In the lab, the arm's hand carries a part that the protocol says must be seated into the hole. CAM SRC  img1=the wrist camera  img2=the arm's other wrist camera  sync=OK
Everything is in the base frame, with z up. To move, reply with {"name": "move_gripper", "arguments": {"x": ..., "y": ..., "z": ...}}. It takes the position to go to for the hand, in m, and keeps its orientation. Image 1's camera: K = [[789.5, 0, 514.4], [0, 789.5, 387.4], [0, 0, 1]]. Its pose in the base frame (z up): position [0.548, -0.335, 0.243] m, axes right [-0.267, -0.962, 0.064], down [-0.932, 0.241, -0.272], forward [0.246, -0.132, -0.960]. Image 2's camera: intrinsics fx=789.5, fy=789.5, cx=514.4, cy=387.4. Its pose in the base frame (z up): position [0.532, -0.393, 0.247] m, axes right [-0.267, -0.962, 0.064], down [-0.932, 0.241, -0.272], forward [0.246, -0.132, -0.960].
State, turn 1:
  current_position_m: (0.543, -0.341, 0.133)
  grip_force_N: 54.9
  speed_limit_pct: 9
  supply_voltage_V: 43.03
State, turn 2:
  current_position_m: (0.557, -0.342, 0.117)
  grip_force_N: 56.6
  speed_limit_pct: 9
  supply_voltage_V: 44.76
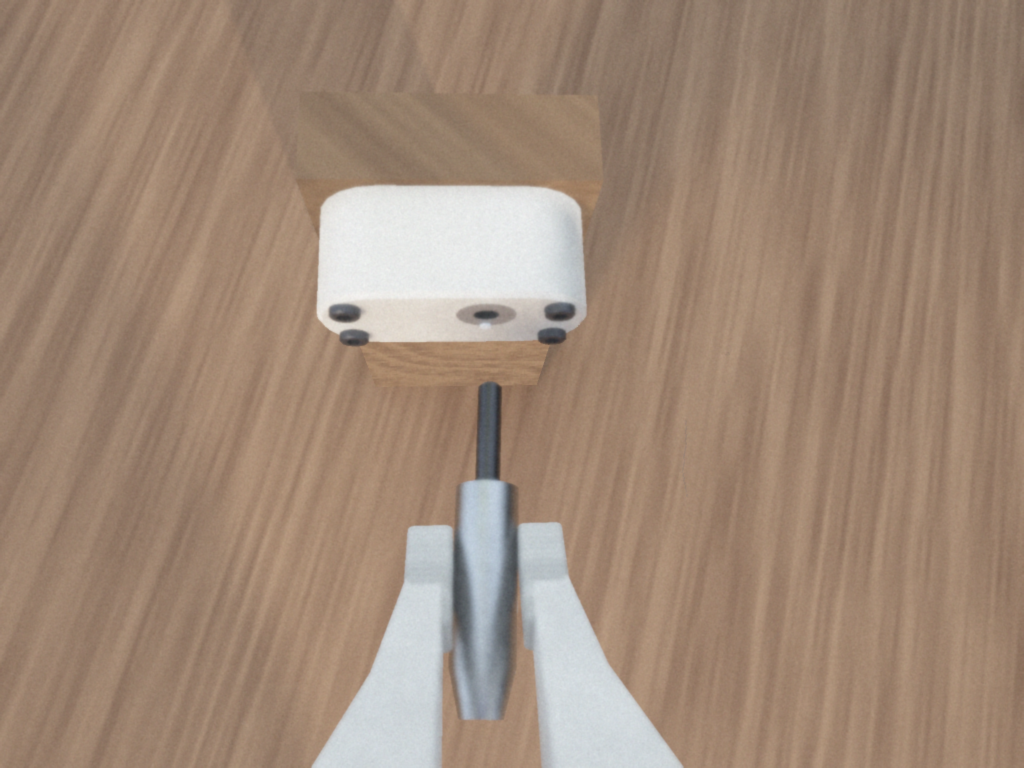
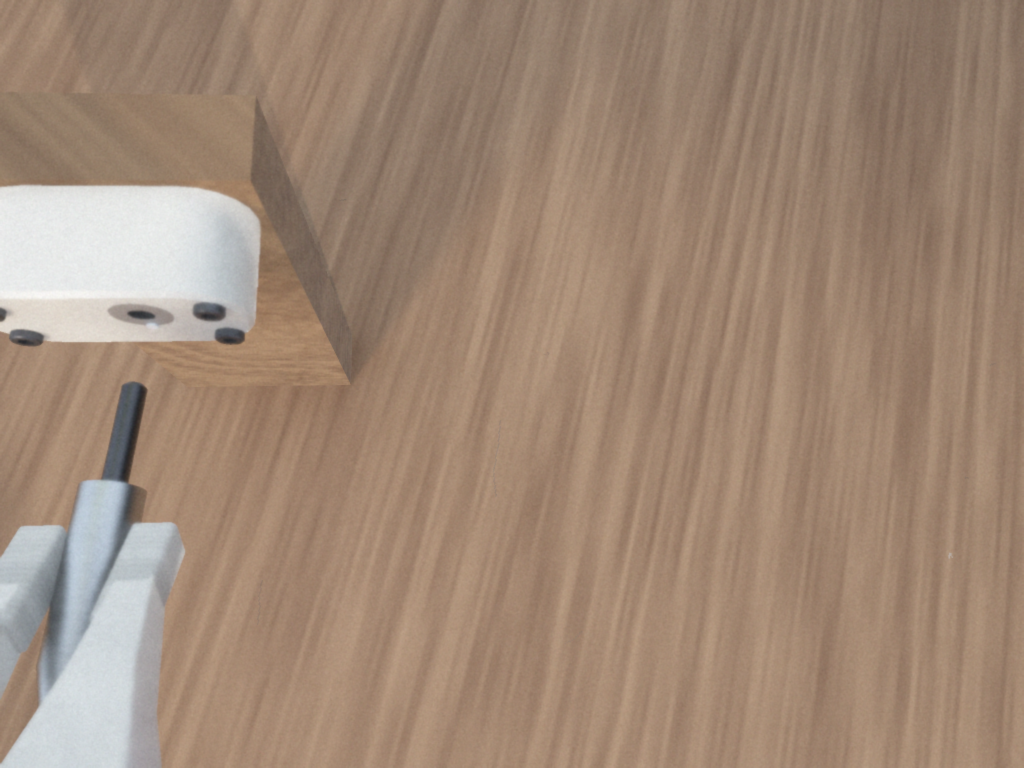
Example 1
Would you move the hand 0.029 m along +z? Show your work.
Now at (0.557, -0.342, 0.117)
Move by (0.000, 0.000, 0.029)
x: 0.557 + 0.000 = 0.557
y: -0.342 + 0.000 = -0.342
z: 0.117 + 0.029 = 0.146
Final answer: {"name": "move_gripper", "arguments": {"x": 0.557, "y": -0.342, "z": 0.146}}
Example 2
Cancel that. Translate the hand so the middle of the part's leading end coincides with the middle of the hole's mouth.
{"name": "move_gripper", "arguments": {"x": 0.569, "y": -0.345, "z": 0.117}}
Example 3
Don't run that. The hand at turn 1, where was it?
(0.543, -0.341, 0.133)
